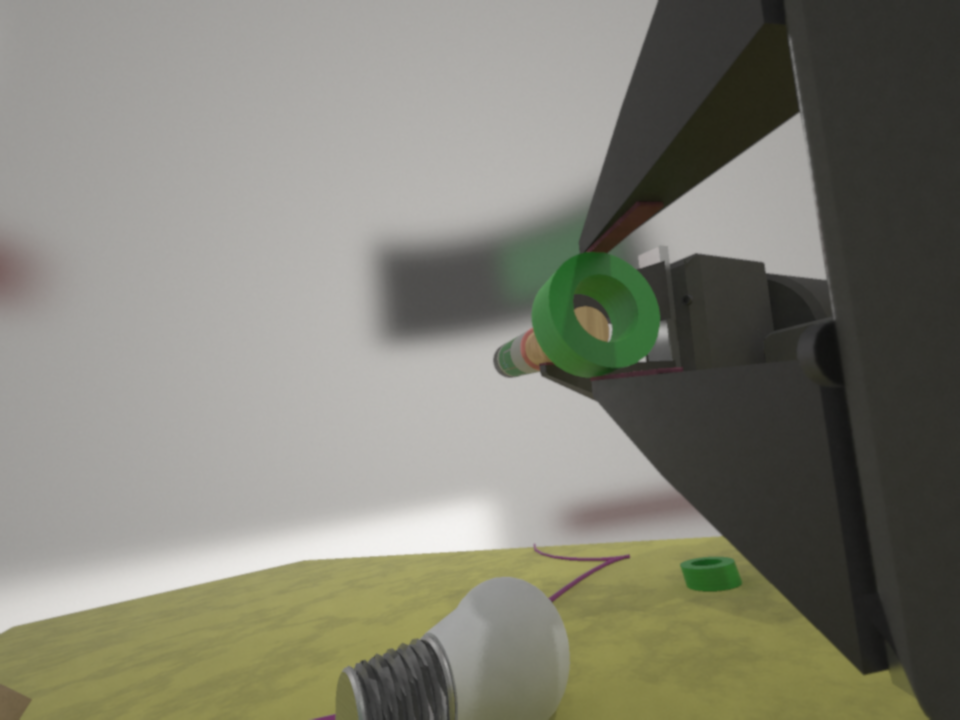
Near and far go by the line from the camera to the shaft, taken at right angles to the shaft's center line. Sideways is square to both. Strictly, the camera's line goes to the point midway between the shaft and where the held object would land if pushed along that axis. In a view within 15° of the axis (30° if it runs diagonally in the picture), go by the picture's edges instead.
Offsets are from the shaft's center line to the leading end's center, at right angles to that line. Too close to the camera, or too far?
Too close.
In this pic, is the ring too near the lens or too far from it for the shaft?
Too near
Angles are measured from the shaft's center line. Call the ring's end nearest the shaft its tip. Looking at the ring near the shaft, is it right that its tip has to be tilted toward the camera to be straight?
No
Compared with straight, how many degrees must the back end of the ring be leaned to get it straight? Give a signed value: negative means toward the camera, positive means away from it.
-6°
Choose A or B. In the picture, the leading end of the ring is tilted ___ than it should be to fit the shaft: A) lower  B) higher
A
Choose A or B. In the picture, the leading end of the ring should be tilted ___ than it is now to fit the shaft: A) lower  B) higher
B
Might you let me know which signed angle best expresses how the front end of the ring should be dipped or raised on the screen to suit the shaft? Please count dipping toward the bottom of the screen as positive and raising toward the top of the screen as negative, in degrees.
-7°
